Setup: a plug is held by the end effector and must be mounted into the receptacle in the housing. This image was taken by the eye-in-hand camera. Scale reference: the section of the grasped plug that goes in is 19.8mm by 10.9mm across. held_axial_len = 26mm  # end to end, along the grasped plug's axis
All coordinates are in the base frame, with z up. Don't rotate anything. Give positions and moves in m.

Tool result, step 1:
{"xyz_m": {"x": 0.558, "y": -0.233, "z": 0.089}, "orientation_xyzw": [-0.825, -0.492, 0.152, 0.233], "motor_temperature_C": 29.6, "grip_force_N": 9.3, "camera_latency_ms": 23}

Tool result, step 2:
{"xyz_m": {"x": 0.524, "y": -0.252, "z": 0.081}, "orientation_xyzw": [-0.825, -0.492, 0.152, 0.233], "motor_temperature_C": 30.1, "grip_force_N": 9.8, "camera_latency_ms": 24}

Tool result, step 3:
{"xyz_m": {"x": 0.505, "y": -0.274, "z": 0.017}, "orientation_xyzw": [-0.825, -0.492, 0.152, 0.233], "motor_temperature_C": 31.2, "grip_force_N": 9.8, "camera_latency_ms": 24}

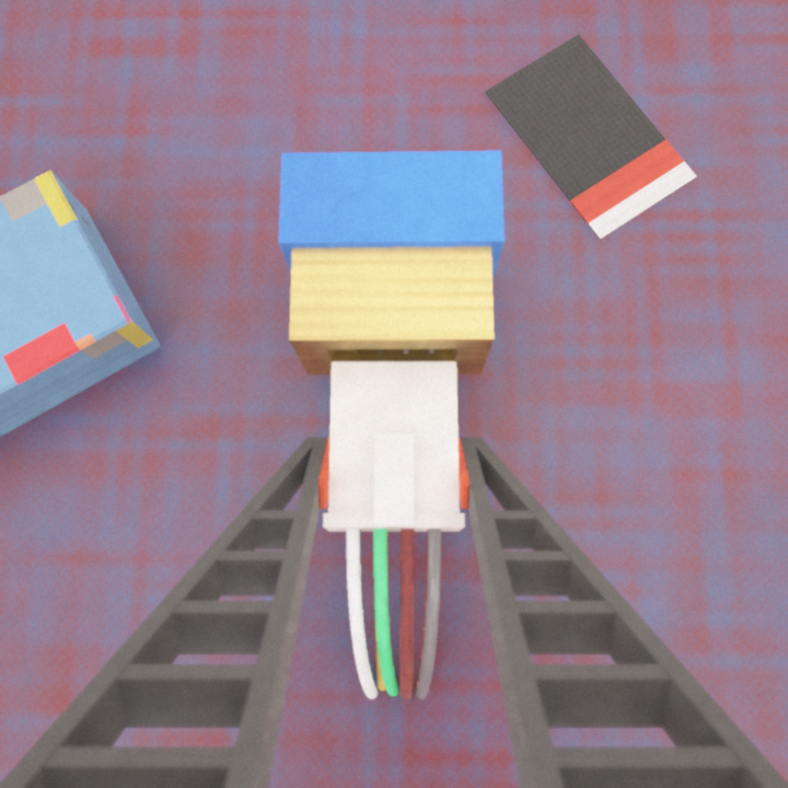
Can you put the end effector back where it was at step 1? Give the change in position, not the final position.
{"x": 0.053, "y": 0.041, "z": 0.072}
